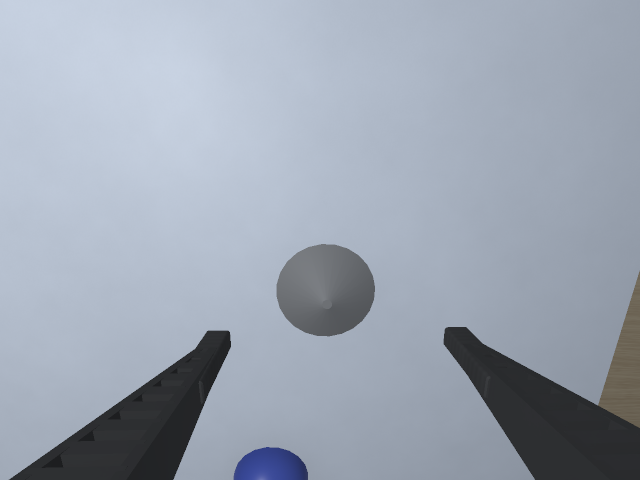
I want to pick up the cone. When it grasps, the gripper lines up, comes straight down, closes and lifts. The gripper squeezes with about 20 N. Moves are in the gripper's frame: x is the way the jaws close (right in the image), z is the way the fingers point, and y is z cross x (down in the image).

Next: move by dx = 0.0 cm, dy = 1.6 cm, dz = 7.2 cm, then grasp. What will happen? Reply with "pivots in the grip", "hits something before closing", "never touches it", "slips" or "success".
slips

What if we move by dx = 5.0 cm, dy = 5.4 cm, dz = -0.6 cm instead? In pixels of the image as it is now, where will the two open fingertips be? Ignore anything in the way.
[346, 449] and [545, 445]

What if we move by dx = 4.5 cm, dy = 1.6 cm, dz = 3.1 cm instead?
[330, 332] and [495, 330]

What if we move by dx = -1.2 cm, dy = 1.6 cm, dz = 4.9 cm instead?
[235, 317] and [387, 315]

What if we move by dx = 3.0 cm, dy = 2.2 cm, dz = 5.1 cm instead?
[304, 324] and [451, 322]
